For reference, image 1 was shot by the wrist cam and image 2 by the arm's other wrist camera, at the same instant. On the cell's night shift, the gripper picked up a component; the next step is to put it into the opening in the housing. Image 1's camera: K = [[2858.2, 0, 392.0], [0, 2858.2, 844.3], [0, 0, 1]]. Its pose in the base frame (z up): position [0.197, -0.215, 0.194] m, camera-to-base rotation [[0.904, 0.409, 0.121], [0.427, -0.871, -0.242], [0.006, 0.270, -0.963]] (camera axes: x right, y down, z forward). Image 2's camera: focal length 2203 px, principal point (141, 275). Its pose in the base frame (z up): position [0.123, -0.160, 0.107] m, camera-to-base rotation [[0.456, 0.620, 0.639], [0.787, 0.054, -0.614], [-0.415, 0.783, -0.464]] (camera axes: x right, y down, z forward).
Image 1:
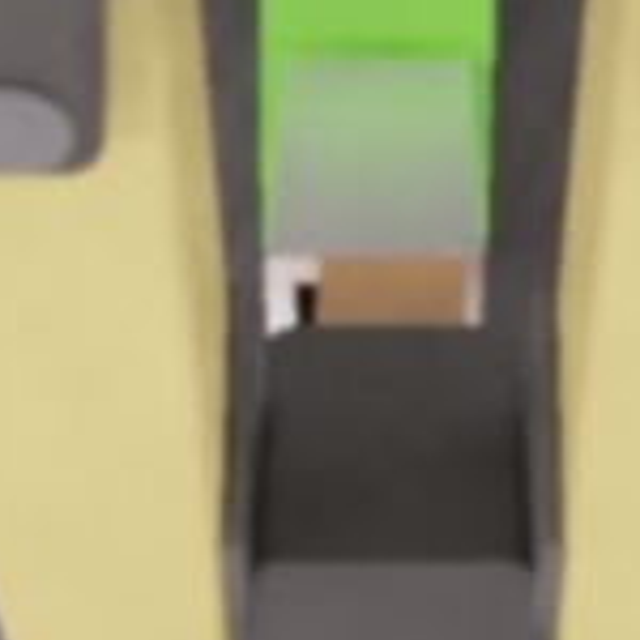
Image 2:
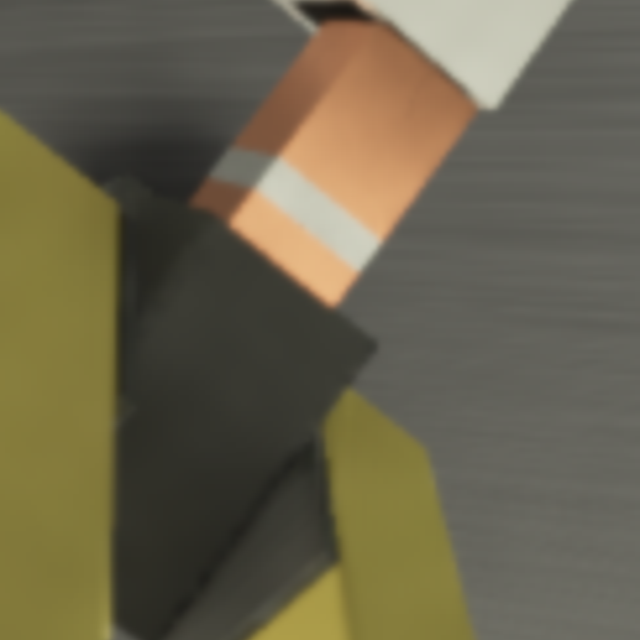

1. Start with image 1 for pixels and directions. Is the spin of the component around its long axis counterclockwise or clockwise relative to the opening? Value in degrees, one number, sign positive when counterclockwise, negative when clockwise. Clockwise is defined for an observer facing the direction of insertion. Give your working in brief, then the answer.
Across its tip, its midline runs from (319, 315) to (462, 315)
Matched to the opening, that would run from (319, 314) to (462, 316)
So it's rolled about 1° counterclockwise
=> 1

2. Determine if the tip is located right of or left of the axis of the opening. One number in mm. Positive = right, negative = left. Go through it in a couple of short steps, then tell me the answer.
Tip at (390, 315), opening at (373, 356)
Gap along the axis ≈ 0.4 mm
Pushed straight in, it lands at (390, 312)
Its miss has a component of 17.1 px right
Scale that way ≈ 17.68 px/mm
Offset = 17.1 / 17.68 = 1.0 mm
=> 1.0

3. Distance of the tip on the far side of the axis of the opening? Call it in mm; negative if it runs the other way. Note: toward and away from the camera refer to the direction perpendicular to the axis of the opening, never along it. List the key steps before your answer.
Image 1: tip at (390, 315), opening at (373, 356)
Image 2: tip at (402, 62), opening at (373, 47)
Let g be the gap along the axis, d the offset away from image 1's camera, and s the offset to the right in image 1
s ≈ 1.0 mm
In image 1 it looks -2.3 mm out along the axis: 0.46 g + 0.89 d - 0.01 s = -2.3
In image 2 it looks -0.3 mm out along the axis: 0.96 g + 0.26 d + 0.1 s = -0.3
Solving: g = 0.3 mm, d = -2.7 mm
=> -2.7

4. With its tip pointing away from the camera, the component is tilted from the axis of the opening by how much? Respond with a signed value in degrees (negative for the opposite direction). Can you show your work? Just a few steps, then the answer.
If it were straight, the component would be seen about 26° from end-on
It's seen about 30° from end-on
Its rear end leans 30 - 26 = 4° away from the camera, so its tip points towards the camera
=> -4

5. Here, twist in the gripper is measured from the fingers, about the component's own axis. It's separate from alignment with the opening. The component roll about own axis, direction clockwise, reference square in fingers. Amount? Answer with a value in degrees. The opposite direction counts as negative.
0
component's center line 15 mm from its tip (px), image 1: (391, 459)
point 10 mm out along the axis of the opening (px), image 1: (372, 441)
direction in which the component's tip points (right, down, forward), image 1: [0.00, -0.64, 0.77]
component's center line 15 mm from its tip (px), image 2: (250, 266)
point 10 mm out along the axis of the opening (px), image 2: (277, 181)
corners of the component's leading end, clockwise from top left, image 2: (326, 18), (380, 20), (480, 106), (421, 100)
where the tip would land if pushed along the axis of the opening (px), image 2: (405, 56)
